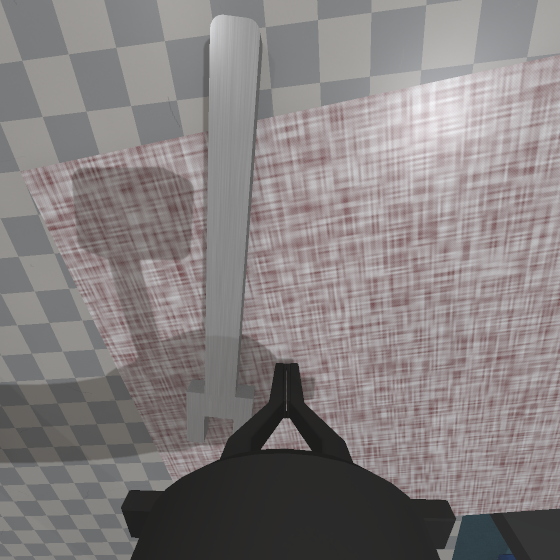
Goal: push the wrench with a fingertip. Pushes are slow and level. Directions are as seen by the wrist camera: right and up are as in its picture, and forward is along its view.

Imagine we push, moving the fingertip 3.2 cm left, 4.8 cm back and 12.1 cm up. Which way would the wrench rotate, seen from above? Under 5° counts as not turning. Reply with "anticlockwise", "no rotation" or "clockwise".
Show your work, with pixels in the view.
The push goes from (286, 371) to (211, 109).
In the view, it goes mostly up.
The center of mass is at (225, 306).
The push's line passes right of the center of mass.
Pushing up, right of the center of mass, turns it counterclockwise.
Answer: anticlockwise

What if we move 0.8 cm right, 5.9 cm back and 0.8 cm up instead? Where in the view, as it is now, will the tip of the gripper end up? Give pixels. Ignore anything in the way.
(314, 404)
